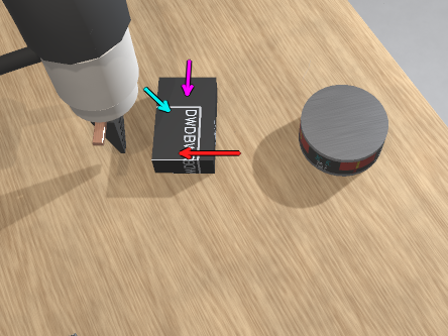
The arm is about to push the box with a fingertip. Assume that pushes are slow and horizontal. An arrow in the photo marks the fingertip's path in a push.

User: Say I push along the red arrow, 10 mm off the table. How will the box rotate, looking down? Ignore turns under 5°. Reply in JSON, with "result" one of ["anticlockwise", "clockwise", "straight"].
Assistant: {"result": "clockwise"}
